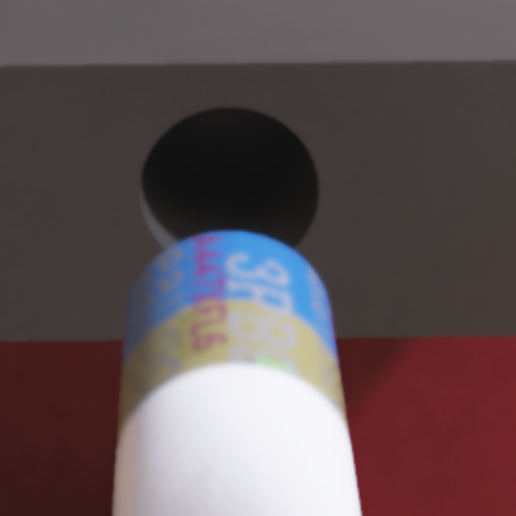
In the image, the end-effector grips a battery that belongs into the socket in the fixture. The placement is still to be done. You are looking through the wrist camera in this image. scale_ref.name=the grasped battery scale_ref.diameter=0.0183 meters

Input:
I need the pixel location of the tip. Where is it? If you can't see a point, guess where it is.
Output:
[227, 319]

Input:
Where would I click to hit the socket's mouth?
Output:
[229, 191]

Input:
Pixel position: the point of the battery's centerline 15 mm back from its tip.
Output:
[231, 419]

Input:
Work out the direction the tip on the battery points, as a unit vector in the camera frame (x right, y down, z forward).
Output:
[-0.03, -0.36, 0.93]

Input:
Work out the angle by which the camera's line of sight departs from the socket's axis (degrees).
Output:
22.7

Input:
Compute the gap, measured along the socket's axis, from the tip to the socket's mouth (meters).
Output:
0.0386

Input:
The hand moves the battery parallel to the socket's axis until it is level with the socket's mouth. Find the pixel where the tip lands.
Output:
[228, 159]

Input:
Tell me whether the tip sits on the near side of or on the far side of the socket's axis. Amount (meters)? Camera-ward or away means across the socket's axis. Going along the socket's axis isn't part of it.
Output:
0.0038 m to the near side

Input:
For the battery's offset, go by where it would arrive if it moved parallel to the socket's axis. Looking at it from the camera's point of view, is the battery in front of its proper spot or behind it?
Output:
front

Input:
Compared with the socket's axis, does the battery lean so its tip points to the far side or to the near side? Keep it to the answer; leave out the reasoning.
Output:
Near side

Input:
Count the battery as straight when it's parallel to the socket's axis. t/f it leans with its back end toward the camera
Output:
false

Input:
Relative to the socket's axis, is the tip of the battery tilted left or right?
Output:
Left
